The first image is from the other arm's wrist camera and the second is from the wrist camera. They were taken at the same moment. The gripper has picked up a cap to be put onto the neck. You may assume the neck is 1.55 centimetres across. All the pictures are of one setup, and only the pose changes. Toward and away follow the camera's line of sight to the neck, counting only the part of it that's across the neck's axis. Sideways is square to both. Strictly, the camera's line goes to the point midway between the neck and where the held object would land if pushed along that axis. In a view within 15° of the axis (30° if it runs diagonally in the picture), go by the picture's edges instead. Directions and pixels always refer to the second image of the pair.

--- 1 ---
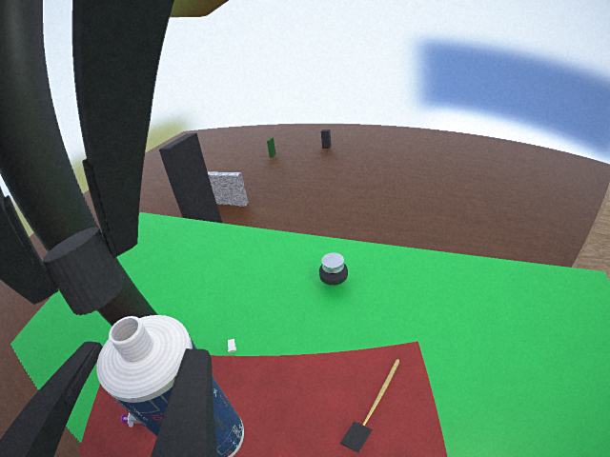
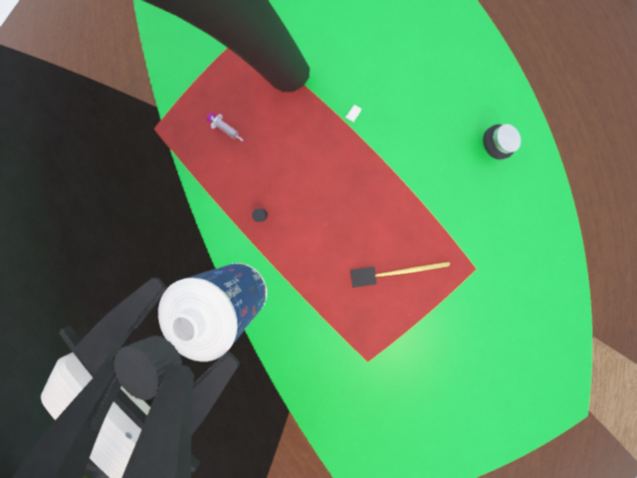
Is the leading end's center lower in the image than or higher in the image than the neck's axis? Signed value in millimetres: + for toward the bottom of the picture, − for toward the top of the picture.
5.2
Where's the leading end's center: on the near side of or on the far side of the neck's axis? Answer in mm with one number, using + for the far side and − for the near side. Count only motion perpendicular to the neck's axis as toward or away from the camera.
5.0
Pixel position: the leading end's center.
(160, 359)
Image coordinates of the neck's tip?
(183, 329)
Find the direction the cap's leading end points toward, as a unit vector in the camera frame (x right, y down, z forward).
[0.06, 0.07, 1.00]

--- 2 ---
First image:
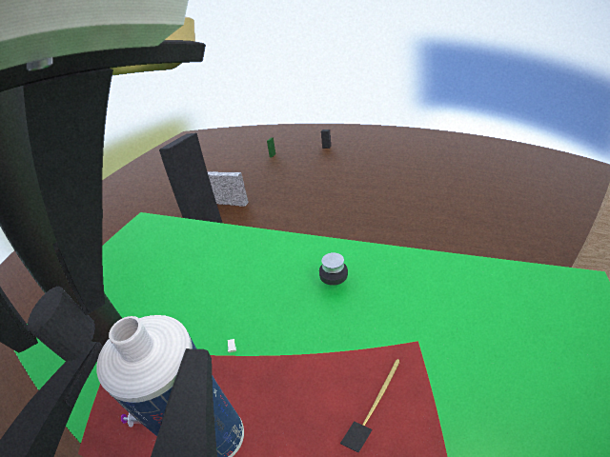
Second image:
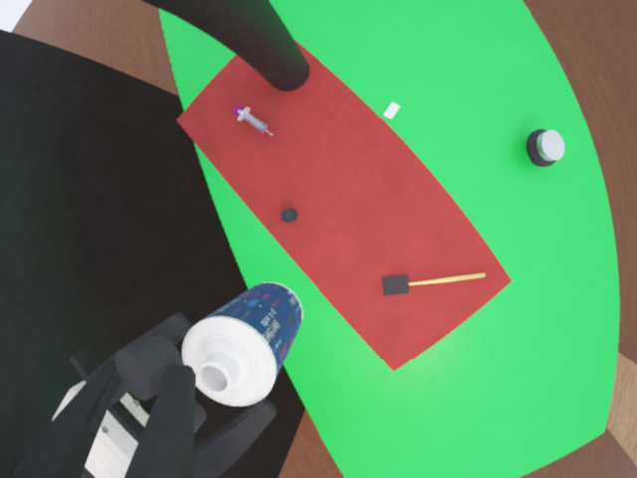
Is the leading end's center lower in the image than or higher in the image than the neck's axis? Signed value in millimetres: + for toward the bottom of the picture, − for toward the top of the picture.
-19.7
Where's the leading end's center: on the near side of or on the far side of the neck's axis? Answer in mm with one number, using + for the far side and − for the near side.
9.8
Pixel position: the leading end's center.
(165, 358)
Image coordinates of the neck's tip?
(213, 379)
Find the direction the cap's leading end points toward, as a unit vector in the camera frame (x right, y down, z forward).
[0.31, -0.07, 0.95]

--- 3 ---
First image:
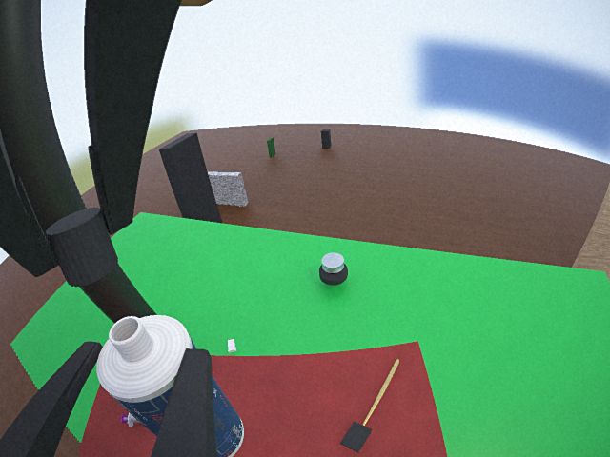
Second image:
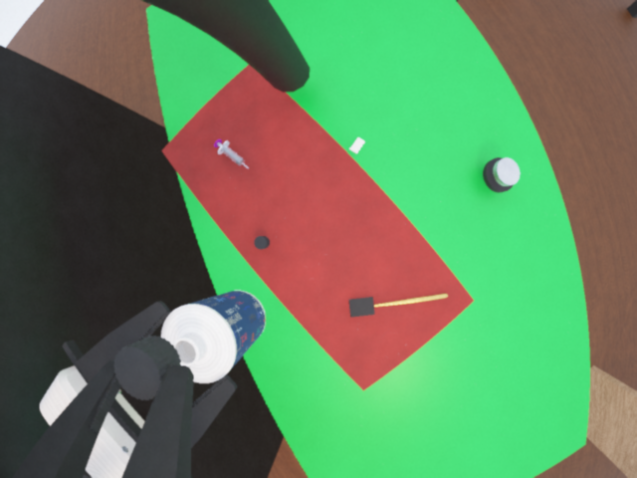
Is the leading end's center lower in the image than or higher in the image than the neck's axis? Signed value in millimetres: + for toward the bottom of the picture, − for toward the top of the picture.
-3.2
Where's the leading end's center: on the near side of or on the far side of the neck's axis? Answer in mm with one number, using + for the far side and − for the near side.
-2.8
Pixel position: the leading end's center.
(159, 359)
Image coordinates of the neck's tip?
(184, 352)
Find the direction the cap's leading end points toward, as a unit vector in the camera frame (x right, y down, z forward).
[-0.02, 0.07, 1.00]
